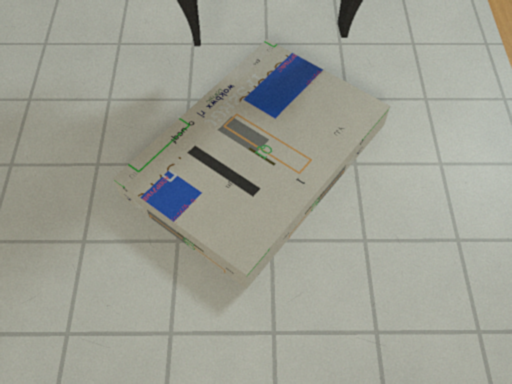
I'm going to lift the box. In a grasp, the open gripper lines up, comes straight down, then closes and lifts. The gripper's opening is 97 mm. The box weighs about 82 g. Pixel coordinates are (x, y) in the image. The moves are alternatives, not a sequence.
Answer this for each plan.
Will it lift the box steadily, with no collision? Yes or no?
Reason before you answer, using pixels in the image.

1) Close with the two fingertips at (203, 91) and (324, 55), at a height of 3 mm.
Way in: clear.
The fingers overlap it by 17 mm from their tips.
They meet a corner or a slope.
That's too steep for friction to hold.
Answer: No

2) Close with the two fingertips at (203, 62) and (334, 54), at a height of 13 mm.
Way in: clear.
The fingers overlap it by 7 mm from their tips.
They meet a corner or a slope.
That's too steep for friction to hold.
Answer: No
